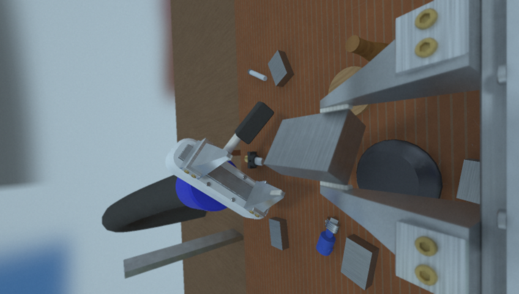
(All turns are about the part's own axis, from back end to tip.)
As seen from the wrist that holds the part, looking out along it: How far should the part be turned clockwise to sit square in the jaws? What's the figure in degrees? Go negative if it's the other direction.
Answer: -28
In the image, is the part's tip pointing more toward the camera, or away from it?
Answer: away
